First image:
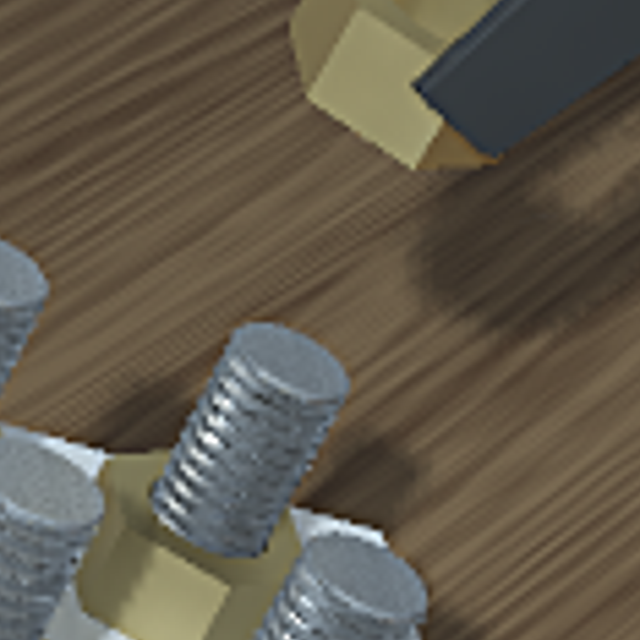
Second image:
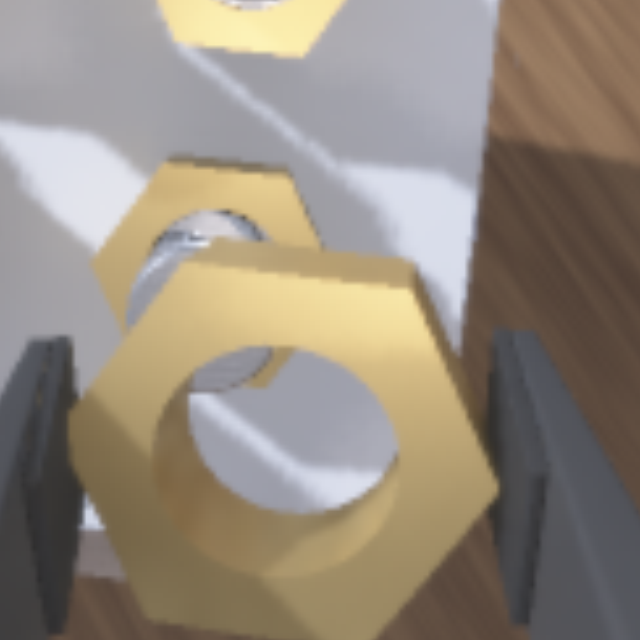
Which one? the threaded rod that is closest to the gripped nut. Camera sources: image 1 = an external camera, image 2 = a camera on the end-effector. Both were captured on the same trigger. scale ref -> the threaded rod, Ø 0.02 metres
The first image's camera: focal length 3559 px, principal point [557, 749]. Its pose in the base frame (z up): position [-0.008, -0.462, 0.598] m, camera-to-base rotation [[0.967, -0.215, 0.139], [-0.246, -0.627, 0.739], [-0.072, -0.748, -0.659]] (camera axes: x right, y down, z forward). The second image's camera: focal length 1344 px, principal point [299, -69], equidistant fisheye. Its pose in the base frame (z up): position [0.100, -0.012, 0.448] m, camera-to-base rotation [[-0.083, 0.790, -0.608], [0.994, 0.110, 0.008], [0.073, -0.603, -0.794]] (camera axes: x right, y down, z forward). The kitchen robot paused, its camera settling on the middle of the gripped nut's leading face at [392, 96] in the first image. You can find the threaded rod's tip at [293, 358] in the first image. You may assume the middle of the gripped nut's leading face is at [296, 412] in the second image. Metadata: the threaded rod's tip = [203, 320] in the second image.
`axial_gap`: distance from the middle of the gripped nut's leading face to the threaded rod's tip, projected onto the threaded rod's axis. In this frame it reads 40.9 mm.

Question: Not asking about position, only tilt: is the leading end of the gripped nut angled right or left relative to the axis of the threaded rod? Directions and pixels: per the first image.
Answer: left
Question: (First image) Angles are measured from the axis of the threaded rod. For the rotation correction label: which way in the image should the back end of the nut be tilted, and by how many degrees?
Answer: Left, 3°
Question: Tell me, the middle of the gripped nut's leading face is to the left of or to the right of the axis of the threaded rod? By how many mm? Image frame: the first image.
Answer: 5 mm left
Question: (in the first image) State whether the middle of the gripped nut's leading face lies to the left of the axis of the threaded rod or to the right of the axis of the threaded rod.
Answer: left
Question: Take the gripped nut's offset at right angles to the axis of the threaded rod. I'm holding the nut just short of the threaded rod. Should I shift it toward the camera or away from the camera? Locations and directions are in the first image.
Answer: I should shift it toward the camera.
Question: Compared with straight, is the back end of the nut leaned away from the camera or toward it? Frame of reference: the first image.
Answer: Toward the camera
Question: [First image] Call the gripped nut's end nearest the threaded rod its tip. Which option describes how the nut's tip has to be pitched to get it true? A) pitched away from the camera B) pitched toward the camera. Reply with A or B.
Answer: B
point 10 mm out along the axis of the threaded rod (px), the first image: [322, 305]
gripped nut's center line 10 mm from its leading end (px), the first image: [423, 43]
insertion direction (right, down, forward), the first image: [-0.46, 0.75, 0.48]
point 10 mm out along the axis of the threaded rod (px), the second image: [198, 338]
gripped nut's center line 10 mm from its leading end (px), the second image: [284, 441]
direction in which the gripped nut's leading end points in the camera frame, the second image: [0.10, 0.10, 0.99]
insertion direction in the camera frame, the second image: [-0.02, 0.08, 1.00]
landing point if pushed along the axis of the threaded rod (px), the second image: [291, 323]
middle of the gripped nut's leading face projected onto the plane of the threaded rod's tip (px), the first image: [274, 318]
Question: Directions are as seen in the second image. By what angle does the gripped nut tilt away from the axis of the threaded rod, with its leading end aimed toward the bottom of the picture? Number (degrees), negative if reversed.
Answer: 1
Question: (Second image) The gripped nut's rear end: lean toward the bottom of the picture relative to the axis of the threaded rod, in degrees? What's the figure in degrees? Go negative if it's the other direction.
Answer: -1
